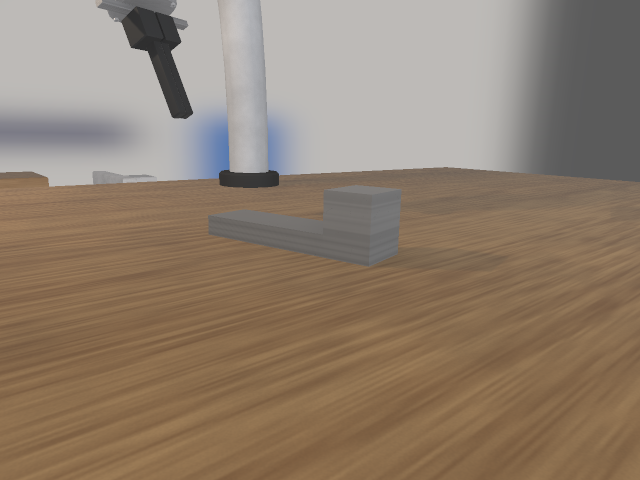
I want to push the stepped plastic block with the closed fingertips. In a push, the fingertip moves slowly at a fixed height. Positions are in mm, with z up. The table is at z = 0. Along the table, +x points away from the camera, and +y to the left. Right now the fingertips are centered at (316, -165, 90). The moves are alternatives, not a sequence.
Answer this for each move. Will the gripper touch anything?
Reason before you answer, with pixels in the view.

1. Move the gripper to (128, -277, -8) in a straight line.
Path of the gripper's tip: (183, 116) to (298, 295)
Height above the table: 90 mm to -8 mm
After 215 mm, a finger hits the table at (267, 272).
Answer: Yes.

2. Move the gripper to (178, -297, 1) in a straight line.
Path of the gripper's tip: (183, 116) to (333, 256)
Height above the table: 90 mm to 1 mm
After 173 mm, a finger hits the stepped plastic block at (292, 226).
Answer: Yes.

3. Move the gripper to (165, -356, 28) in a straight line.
Path of the gripper's tip: (183, 116) to (432, 220)
Height above the table: 90 mm to 28 mm
After 188 mm, a finger hits the stepped plastic block at (343, 187).
Answer: Yes.
